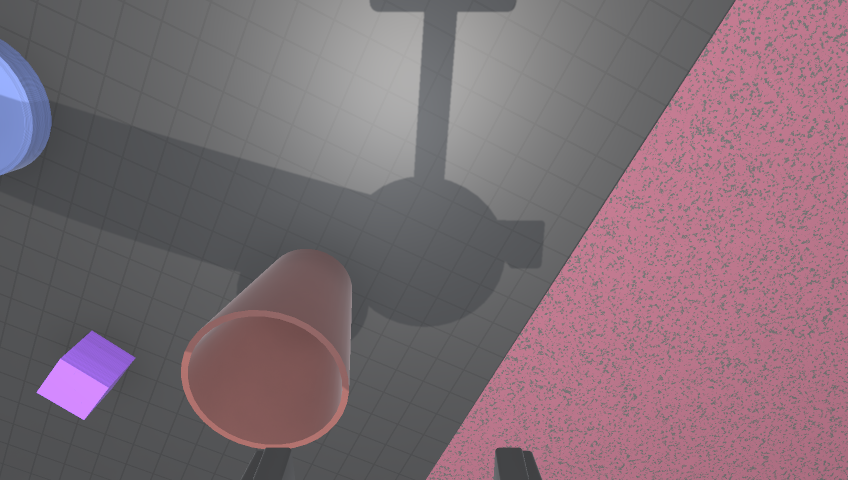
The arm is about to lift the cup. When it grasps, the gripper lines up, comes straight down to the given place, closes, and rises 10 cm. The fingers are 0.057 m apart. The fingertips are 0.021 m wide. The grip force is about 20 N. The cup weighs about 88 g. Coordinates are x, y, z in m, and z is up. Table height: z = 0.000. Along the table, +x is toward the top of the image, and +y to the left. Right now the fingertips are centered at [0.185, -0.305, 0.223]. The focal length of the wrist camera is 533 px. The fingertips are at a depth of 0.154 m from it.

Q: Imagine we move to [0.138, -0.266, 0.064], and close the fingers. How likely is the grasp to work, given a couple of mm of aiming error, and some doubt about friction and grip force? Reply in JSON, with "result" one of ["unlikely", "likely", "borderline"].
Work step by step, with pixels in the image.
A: Open fingertips: [299, 331] and [394, 331]
Their height above the table: 0.064 m
Way in: clear.
The fingers overlap it by 0.047 m from their tips.
Width at the pads: 0.010 m
Once gripped, the pads press on it about 15° from head-on.
Weight: about 88 g
Center of mass: [292, 326], 0.038 m horizontally from the middle of where it's gripped
The pads can hold that.
Answer: {"result": "likely"}
